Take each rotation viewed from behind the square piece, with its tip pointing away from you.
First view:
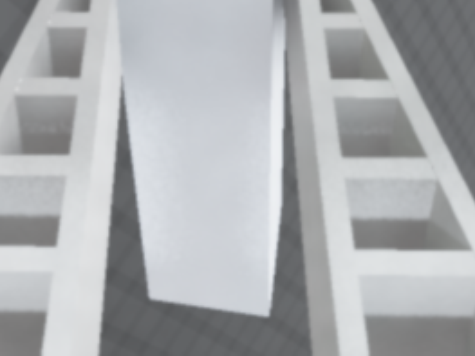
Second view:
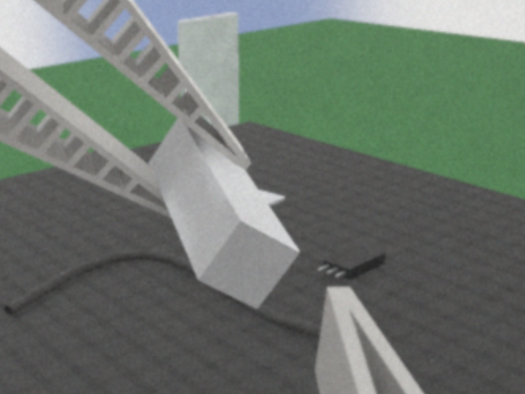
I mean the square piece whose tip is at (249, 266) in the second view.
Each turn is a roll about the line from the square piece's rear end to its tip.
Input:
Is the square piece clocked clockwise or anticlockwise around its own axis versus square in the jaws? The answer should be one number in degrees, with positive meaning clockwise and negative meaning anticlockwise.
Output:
9.0
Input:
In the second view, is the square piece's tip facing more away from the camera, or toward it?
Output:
Toward
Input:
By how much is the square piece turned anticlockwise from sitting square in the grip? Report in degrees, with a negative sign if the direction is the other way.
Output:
-9.0
